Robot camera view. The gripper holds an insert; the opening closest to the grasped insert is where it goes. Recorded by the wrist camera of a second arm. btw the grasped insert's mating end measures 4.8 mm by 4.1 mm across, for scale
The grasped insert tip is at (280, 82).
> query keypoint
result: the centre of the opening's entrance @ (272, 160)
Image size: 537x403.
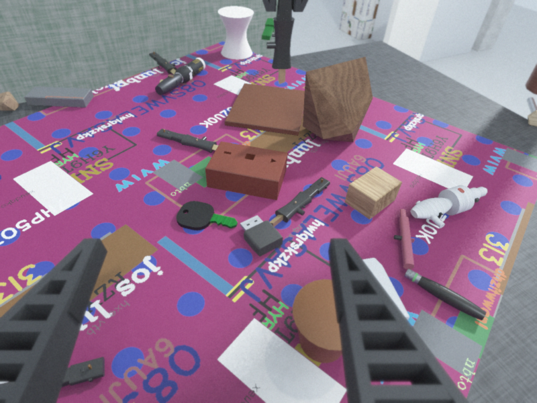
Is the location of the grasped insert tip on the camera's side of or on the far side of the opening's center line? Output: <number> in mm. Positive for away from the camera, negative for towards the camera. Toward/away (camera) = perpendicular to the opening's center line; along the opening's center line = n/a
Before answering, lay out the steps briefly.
Lower end at (280, 82), opening at (272, 160)
Gap along the axis ≈ 64.2 mm
Pushed straight in, it lands at (275, 161)
Its miss has a component of 0.8 px towards the camera
Scale that way ≈ 0.8 px/mm
Offset = 0.8 / 0.8 = 1.0 mm
Answer: -1.0
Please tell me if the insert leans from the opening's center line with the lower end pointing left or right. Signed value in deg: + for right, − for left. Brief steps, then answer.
Lower end at (280, 82)
30 mm back along its center line: (283, 34)
If it were straight, that would be at (284, 34)
The difference has a component of 0.9 px left
At about 1.71 px/mm, that's 0.9 / 1.71 = 0.5 mm
Its back end leans asin(0.5 / 30) = 1° that way, so its lower end points right
Answer: +1
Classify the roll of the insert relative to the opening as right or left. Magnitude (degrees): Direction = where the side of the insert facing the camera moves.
Unclear from this view: somewhere between 0° and 62° right. I'd look again from closer, or from another side.
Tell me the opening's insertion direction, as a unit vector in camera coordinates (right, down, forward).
[-0.05, 0.72, 0.69]
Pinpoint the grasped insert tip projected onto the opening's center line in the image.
(277, 81)
